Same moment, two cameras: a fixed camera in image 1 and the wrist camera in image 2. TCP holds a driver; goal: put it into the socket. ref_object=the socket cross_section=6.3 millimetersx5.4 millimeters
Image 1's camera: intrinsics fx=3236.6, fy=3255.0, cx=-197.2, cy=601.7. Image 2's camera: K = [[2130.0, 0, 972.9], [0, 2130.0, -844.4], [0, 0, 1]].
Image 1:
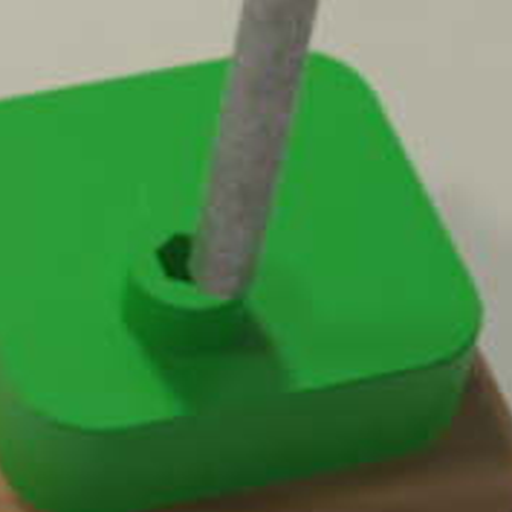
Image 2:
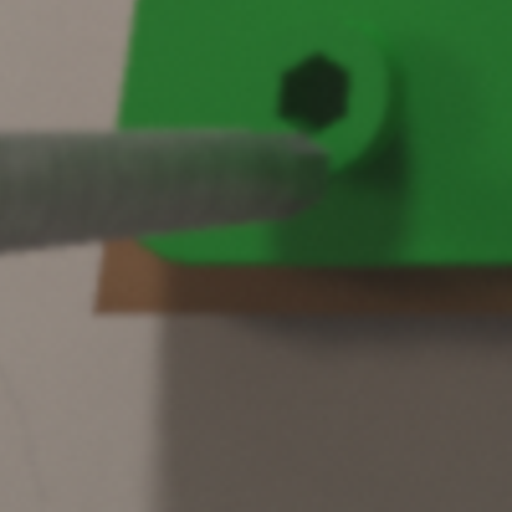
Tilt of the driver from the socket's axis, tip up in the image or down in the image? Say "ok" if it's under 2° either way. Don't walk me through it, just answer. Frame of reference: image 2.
ok

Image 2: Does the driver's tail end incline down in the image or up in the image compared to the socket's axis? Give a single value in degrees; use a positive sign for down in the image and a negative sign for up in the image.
0

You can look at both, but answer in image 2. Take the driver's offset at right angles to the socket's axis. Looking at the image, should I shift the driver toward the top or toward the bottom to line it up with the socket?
Shift it toward the top of the image.

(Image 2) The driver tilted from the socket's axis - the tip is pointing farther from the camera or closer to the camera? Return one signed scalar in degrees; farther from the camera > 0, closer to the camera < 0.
0

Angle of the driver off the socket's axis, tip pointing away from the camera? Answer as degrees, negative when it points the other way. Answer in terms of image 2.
0
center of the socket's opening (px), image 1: (189, 258)
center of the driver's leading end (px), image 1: (220, 277)
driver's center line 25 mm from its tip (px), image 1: (264, 76)
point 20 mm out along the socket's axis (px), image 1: (222, 102)
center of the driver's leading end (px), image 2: (295, 174)
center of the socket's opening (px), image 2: (313, 96)
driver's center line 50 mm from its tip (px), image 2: (31, 191)
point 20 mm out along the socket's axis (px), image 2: (233, 91)
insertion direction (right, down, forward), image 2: [0.00, 0.42, 0.91]
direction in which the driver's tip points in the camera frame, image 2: [0.00, 0.42, 0.91]
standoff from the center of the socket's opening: 4 mm
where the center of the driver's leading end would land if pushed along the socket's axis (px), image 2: (309, 173)
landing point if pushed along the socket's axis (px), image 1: (214, 304)
